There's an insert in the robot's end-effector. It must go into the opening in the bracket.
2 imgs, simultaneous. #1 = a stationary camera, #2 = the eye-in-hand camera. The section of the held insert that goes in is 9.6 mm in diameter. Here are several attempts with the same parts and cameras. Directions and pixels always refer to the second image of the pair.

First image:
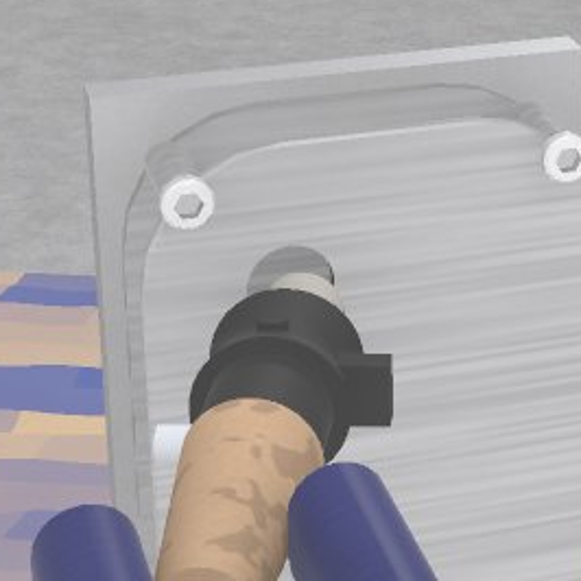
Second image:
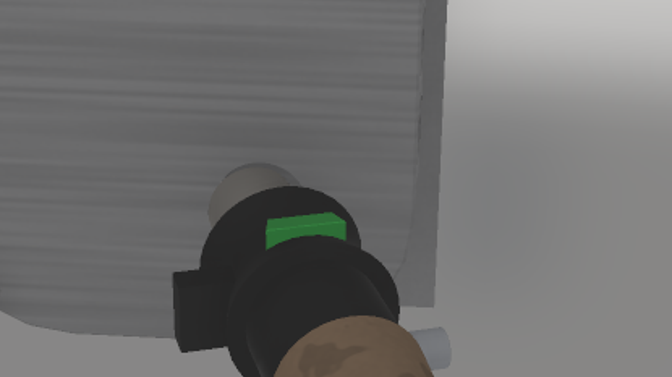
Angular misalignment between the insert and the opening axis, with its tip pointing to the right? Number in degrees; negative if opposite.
-20

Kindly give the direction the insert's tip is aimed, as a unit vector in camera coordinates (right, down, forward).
[-0.26, -0.41, 0.87]

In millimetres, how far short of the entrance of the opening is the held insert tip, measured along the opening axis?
3.4 mm

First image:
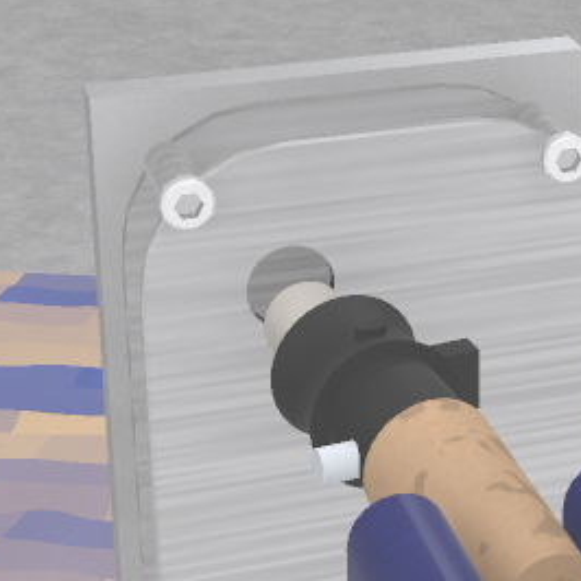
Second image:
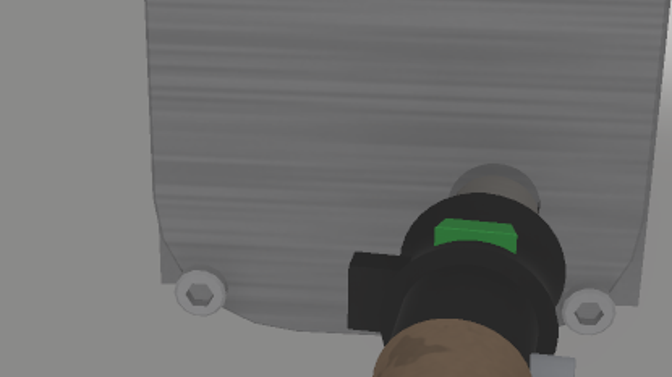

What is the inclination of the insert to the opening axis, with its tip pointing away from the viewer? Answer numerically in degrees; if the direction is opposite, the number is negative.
1

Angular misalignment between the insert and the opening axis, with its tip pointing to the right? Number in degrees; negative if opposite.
6

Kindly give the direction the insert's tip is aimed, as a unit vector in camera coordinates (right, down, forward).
[0.20, -0.39, 0.90]

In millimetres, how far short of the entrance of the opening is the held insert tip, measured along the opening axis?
5.7 mm

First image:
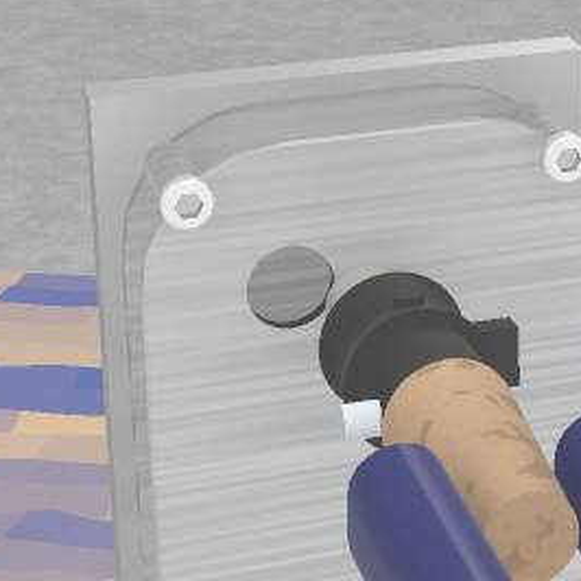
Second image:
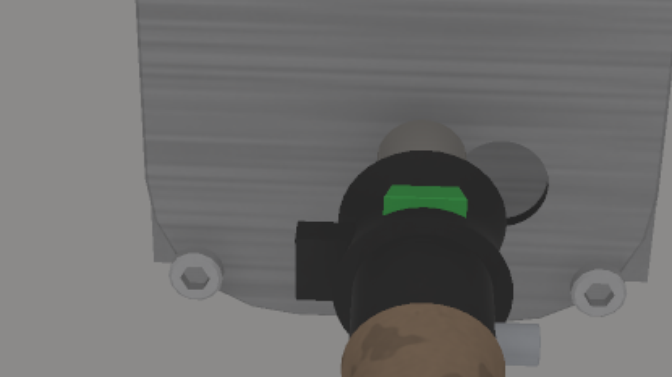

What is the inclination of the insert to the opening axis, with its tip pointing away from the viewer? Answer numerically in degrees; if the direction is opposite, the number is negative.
-4

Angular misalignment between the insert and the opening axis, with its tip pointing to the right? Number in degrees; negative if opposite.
-1

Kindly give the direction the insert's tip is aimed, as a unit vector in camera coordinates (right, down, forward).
[0.06, -0.51, 0.86]

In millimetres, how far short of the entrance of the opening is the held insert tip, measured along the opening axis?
0.5 mm
